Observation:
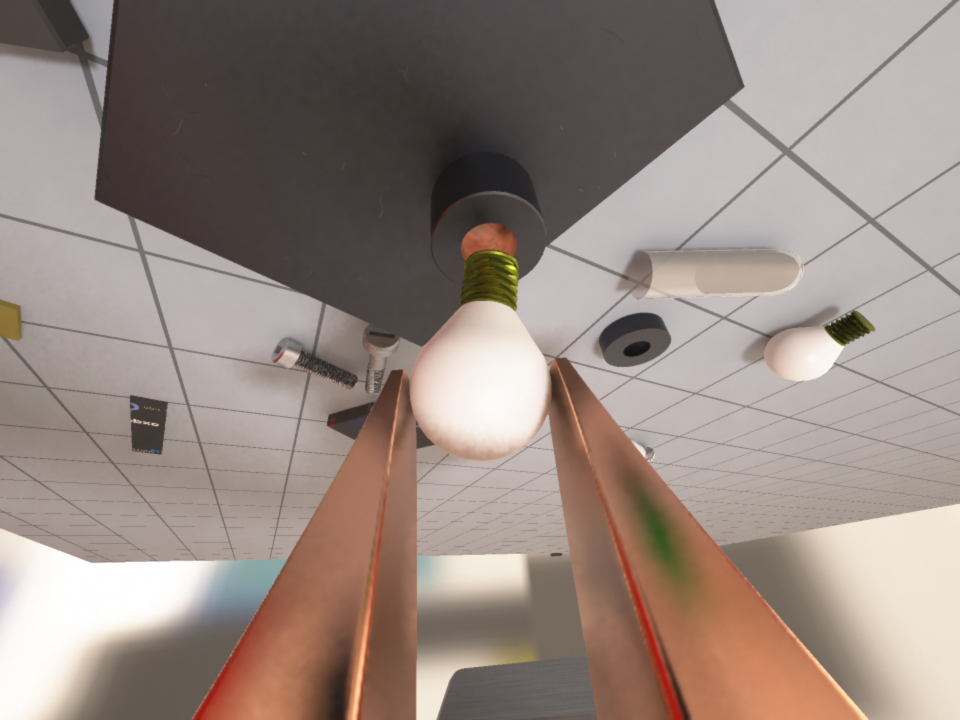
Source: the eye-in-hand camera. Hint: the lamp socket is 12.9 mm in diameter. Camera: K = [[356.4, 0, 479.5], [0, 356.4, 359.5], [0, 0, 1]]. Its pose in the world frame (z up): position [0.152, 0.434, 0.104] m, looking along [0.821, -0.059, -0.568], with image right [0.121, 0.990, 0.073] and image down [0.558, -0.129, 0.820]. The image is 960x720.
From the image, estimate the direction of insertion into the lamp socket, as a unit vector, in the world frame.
[0.00, 0.00, -1.00]

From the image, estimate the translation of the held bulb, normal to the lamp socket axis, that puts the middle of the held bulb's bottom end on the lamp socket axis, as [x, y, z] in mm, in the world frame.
[1.6, -0.1, 0.0]

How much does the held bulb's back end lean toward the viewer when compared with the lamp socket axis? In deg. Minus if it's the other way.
-14

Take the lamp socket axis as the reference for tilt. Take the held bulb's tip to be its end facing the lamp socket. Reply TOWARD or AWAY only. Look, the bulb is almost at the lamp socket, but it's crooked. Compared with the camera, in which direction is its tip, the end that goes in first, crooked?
TOWARD

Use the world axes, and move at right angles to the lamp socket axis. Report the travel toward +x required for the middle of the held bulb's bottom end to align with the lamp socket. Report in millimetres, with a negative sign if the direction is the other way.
1.6

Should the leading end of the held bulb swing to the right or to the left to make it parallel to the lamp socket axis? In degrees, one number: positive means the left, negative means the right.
11

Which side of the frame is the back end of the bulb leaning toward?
Left

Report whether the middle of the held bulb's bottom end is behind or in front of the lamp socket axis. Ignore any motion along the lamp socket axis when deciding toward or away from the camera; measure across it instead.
in front

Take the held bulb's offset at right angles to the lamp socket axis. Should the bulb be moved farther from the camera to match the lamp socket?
Yes

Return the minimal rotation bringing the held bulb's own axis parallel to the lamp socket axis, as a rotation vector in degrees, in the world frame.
[-11, -14, 0]

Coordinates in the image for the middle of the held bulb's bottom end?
[492, 265]

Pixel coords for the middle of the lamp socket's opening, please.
[488, 247]

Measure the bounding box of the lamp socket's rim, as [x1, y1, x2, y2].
[461, 223, 516, 269]

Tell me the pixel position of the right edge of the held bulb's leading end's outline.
[519, 265]

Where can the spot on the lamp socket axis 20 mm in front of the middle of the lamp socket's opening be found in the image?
[497, 312]

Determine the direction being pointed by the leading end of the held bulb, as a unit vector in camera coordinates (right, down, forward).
[0.09, -0.94, 0.34]

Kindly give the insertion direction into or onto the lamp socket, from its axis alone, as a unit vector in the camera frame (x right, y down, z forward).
[-0.07, -0.82, 0.57]

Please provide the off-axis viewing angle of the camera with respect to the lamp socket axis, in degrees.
38°

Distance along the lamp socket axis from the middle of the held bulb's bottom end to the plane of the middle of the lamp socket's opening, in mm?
7.9 mm

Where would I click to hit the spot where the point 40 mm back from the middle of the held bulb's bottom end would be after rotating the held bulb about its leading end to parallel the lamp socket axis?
[516, 443]

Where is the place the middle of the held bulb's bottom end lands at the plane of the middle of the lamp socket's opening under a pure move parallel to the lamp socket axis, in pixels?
[488, 241]
